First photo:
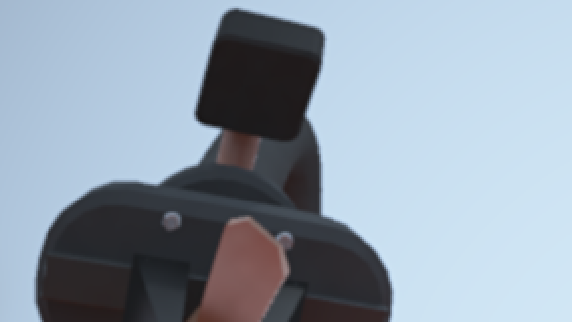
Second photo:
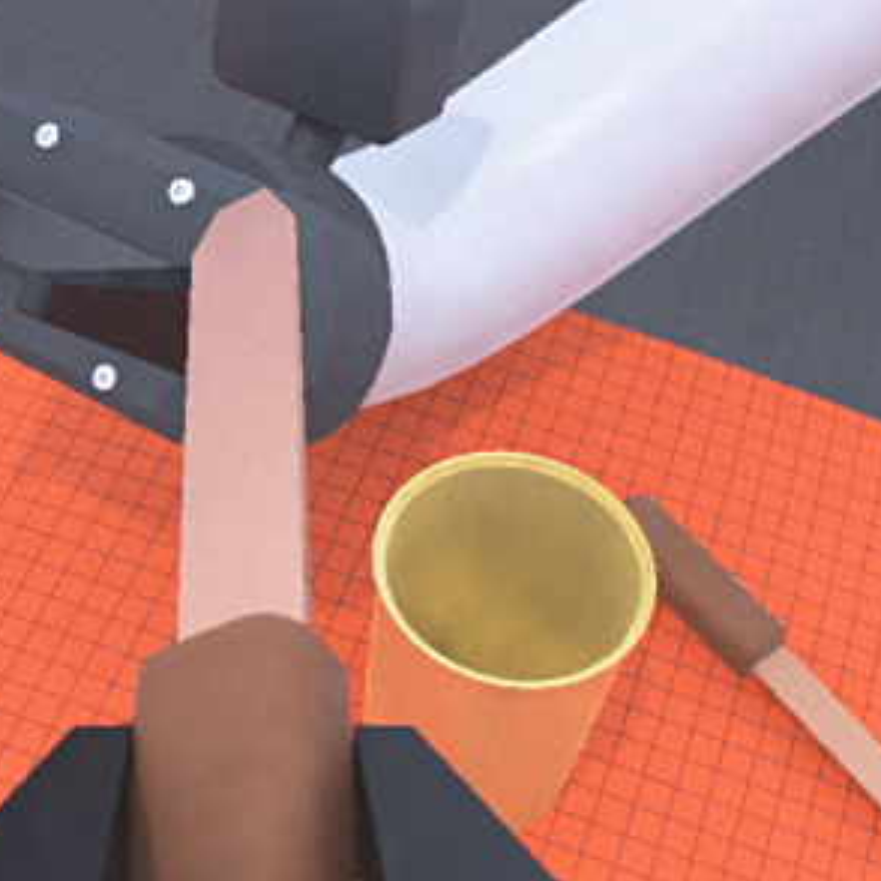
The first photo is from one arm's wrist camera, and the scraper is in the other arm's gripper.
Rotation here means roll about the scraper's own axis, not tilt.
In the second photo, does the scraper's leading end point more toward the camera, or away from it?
away

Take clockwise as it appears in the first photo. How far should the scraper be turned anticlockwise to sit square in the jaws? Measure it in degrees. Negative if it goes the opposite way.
+31

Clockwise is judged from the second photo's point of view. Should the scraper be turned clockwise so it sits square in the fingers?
yes

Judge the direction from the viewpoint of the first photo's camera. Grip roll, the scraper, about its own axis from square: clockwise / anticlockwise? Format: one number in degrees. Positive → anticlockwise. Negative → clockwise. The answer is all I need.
-31
